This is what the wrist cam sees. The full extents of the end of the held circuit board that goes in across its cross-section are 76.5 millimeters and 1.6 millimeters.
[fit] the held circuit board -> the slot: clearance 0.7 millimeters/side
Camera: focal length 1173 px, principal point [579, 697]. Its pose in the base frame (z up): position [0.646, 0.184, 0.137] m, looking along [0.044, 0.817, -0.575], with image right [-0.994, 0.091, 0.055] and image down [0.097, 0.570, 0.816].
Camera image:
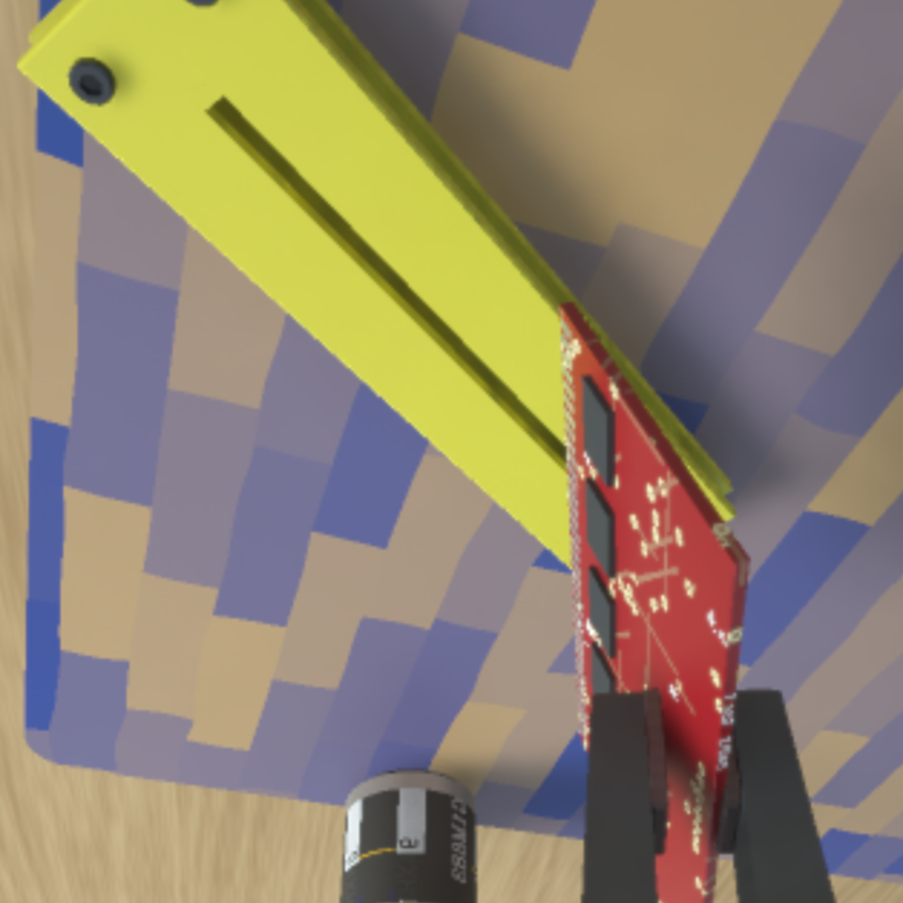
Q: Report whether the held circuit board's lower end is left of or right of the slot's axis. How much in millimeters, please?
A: 17 mm right
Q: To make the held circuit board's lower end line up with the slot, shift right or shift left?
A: Left
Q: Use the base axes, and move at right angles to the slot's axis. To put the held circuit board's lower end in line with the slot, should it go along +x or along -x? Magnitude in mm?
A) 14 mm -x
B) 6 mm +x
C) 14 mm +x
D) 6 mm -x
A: C
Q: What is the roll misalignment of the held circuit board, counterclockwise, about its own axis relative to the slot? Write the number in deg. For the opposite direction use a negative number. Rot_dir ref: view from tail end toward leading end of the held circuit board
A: -34
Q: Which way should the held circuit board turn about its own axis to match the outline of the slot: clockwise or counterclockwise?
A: Counterclockwise
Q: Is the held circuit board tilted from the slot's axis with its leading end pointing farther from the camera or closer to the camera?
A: Farther
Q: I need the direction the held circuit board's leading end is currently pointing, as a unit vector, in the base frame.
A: [0.30, 0.08, -0.95]
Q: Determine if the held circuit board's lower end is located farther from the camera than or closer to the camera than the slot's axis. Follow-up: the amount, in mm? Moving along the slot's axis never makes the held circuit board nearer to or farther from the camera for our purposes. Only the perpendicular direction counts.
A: 21 mm farther
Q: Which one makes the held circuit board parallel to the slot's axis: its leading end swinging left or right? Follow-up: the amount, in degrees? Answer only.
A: 17 deg right
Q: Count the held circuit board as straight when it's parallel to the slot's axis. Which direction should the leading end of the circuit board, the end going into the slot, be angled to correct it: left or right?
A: right
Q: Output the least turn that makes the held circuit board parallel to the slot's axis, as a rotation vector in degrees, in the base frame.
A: [-5, 17, 0]
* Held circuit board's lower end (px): [576, 555]
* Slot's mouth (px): [446, 338]
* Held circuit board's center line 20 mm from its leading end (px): [629, 654]
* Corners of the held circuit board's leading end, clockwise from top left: [559, 316], [572, 313], [588, 725], [578, 727]
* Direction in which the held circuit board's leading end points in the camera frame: [-0.34, -0.70, 0.63]
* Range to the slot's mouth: 16.3 cm
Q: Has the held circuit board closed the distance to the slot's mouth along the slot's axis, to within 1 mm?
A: No
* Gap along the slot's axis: 20 mm
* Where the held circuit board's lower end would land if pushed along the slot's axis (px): [568, 454]
